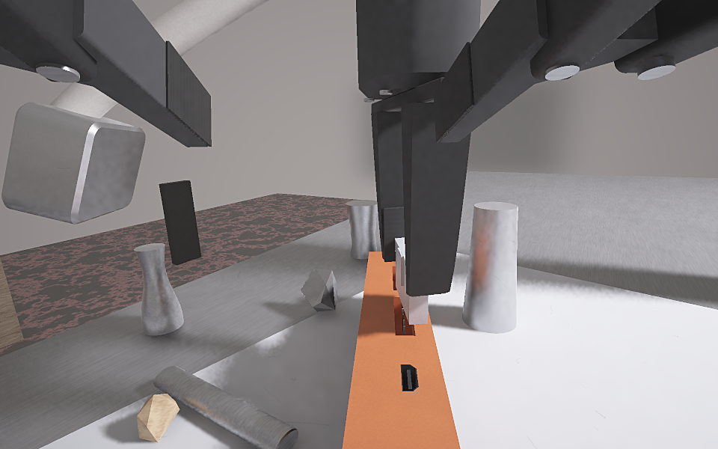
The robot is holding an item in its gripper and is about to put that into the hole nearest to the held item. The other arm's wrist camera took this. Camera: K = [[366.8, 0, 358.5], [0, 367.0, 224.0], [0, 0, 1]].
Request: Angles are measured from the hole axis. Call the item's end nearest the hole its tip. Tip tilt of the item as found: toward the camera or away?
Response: As found, the tip is tilted 2.3° away from the camera.
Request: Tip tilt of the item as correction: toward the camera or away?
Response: As correction, the tip should be tilted 2.3° toward the camera.
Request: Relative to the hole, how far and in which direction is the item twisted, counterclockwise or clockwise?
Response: It's twisted 7.4° counterclockwise.
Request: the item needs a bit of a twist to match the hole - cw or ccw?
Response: cw
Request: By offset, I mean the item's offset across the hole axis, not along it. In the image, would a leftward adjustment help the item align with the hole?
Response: Yes
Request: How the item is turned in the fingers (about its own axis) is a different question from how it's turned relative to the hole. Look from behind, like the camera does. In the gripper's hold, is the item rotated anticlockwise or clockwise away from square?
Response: It's rotated clockwise by 6.2 degrees.
